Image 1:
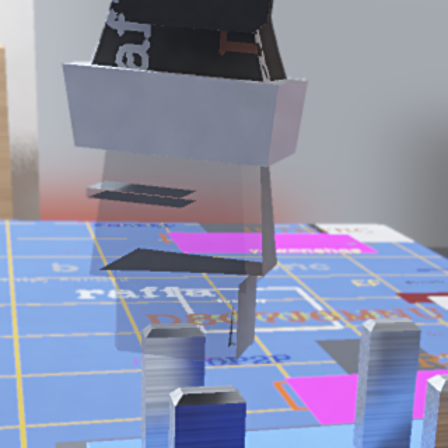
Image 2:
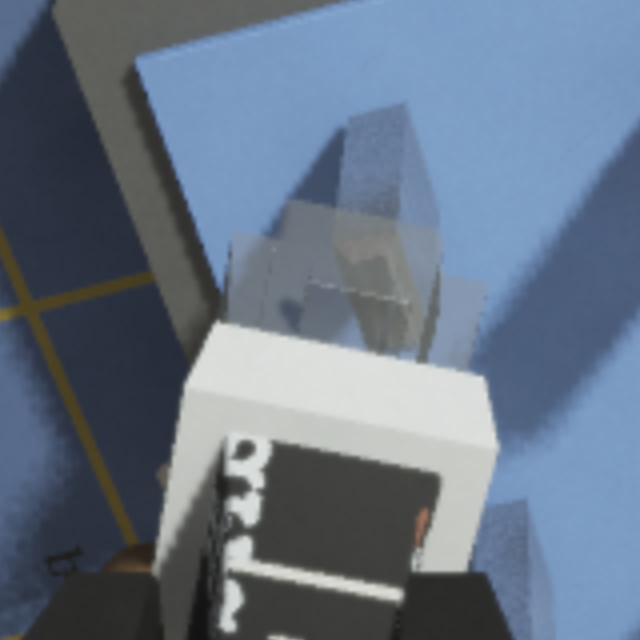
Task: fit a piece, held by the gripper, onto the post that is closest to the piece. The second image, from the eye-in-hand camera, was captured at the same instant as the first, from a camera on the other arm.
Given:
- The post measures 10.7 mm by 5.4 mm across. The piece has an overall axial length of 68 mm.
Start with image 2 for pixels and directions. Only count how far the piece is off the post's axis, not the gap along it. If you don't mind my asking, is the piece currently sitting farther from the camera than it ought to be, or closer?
closer

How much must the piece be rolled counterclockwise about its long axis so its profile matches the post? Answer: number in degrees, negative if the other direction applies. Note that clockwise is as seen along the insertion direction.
27.6

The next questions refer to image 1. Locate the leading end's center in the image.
[187, 345]

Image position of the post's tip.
[208, 389]

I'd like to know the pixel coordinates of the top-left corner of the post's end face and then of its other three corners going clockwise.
[179, 387], [232, 385], [236, 391], [182, 394]

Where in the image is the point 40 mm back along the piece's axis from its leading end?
[192, 58]

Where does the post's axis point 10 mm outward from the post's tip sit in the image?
[209, 326]

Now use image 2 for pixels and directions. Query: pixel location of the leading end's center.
[344, 314]

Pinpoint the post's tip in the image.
[382, 303]

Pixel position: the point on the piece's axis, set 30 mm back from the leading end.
[311, 534]

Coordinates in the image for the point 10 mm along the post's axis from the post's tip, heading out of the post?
[377, 364]

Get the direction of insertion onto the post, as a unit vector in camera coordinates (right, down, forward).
[0.00, -0.54, 0.84]

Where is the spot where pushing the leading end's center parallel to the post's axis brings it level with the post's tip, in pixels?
[349, 269]

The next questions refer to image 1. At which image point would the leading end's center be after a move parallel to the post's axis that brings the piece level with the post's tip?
[186, 394]
